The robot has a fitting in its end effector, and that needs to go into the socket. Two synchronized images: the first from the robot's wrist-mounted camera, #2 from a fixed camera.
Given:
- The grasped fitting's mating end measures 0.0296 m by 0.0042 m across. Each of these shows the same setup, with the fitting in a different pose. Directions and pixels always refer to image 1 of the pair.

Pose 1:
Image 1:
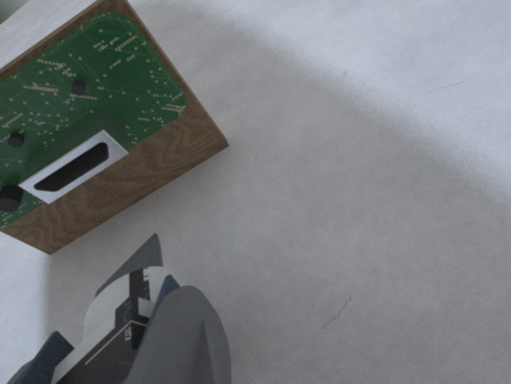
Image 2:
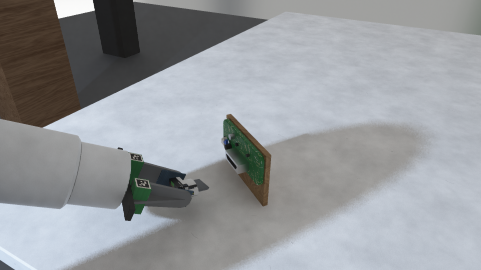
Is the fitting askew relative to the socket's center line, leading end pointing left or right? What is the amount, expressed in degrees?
right, 2°
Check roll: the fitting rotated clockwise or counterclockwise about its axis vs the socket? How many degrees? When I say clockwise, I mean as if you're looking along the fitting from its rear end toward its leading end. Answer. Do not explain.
counterclockwise, 13°
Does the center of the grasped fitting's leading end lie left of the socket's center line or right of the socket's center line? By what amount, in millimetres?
right, 18.3 mm
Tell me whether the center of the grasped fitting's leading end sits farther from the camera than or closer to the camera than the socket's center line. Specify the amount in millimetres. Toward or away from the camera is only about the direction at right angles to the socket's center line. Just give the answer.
farther, 3.2 mm

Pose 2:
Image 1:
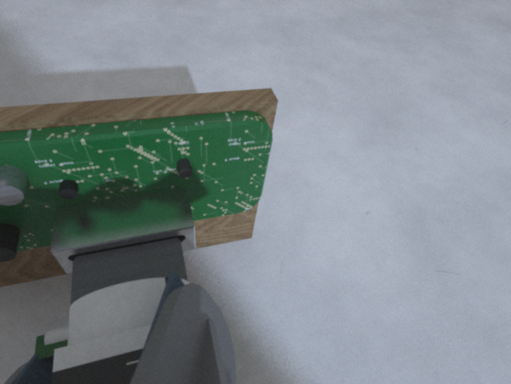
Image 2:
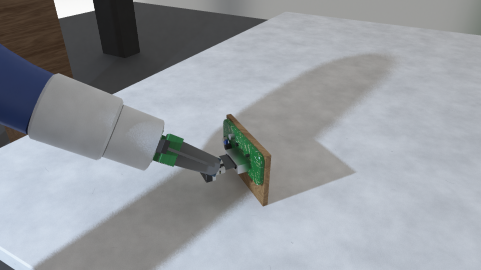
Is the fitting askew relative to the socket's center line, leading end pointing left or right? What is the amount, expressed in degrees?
0°
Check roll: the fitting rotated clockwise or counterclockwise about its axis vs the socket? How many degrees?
0°
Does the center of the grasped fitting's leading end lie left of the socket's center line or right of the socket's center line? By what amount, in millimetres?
left, 0.2 mm
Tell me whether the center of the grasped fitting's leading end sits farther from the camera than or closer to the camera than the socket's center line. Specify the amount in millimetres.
closer, 0.6 mm

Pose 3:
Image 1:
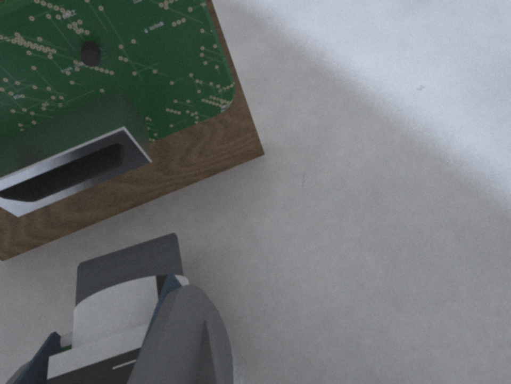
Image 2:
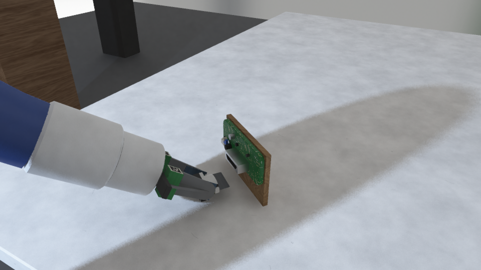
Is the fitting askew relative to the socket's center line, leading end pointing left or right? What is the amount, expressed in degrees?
0°
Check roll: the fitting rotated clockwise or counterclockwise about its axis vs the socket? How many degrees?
clockwise, 7°
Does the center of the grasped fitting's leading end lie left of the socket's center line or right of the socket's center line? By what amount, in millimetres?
right, 15.2 mm
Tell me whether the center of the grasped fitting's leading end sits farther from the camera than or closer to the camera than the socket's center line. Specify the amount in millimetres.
farther, 22.5 mm

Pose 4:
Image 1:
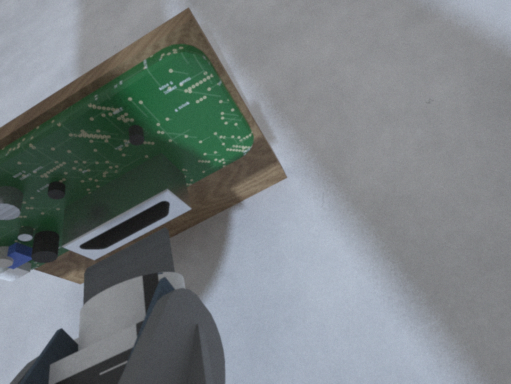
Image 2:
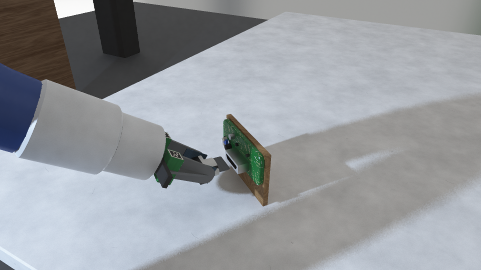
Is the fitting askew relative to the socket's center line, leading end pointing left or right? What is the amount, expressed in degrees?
0°
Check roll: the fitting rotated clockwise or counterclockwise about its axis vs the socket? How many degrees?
0°
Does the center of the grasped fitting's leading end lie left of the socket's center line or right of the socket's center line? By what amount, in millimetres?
0.0 mm
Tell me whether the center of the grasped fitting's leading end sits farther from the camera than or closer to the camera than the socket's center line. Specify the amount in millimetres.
0.0 mm

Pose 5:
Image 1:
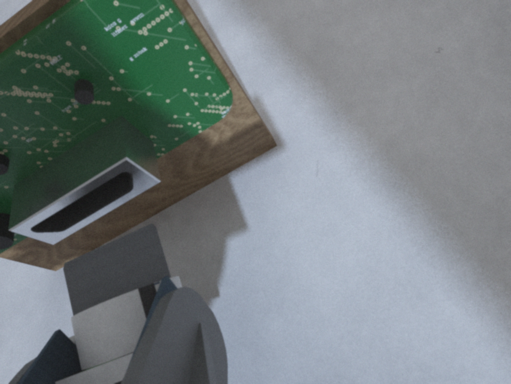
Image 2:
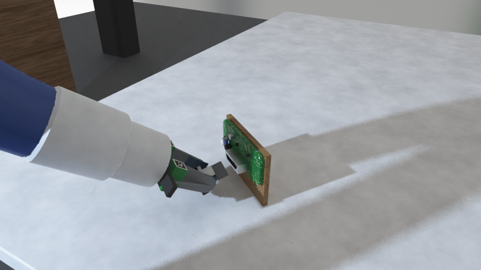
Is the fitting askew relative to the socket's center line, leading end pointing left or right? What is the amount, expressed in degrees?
left, 10°
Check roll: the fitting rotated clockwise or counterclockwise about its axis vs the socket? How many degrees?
clockwise, 2°
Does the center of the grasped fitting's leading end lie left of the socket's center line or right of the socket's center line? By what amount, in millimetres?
right, 5.6 mm
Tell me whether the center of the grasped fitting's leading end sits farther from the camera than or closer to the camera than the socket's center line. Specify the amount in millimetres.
farther, 5.8 mm
